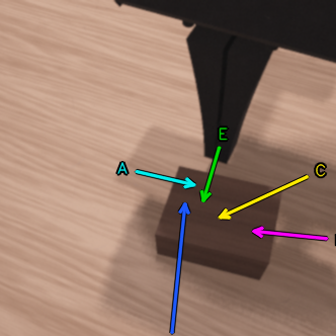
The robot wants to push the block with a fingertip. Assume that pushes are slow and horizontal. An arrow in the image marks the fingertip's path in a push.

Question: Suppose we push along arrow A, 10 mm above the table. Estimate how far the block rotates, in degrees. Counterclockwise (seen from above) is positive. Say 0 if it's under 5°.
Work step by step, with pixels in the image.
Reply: The push goes from (136, 171) to (193, 184).
In the image, it goes mostly right.
The center of mass is at (218, 222).
The push's line passes above the center of mass.
Pushing right, above the center of mass, turns it clockwise.
Answer: -15
